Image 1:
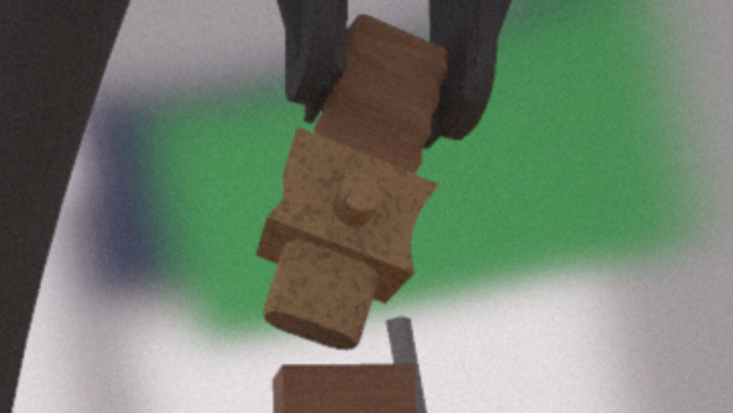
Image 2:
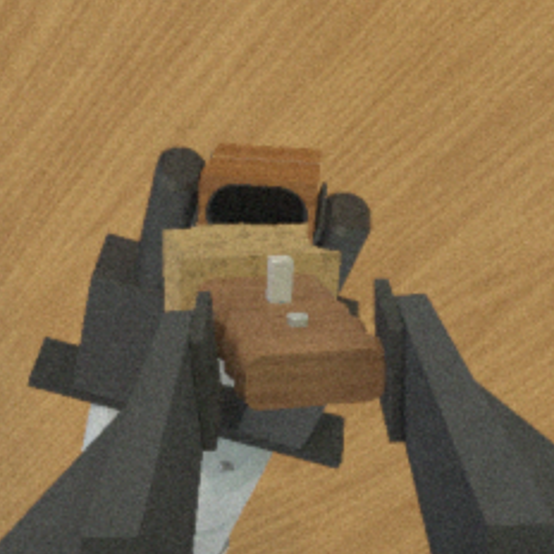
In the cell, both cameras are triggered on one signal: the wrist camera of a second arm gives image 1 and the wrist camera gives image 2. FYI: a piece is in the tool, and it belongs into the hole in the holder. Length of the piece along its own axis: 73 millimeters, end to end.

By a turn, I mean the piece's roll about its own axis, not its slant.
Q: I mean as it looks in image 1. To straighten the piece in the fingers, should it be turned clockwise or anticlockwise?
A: Clockwise
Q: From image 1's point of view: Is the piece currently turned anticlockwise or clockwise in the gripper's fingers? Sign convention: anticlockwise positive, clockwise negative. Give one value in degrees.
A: 6.7
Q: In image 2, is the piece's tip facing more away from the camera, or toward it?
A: Away
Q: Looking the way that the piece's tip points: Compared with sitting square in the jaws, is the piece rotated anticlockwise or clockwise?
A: Clockwise
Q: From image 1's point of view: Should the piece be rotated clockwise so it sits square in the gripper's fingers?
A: Yes
